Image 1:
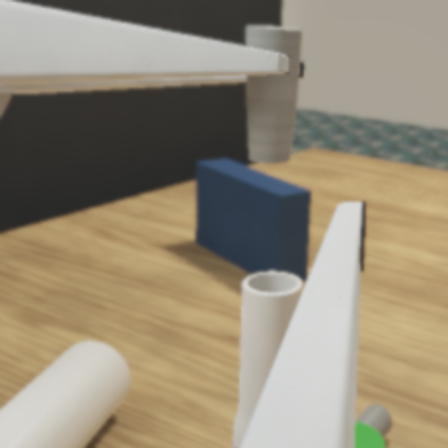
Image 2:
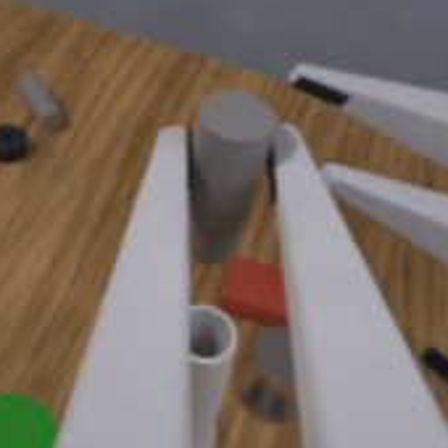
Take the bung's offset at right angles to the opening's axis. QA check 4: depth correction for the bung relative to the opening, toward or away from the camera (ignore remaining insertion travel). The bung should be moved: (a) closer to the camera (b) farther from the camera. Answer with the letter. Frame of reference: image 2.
b

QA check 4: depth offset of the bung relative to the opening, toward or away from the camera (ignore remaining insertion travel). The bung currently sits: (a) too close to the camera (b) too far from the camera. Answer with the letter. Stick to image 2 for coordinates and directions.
a

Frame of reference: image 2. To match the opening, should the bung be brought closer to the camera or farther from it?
Farther

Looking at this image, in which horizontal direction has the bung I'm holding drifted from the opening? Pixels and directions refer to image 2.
To the left.
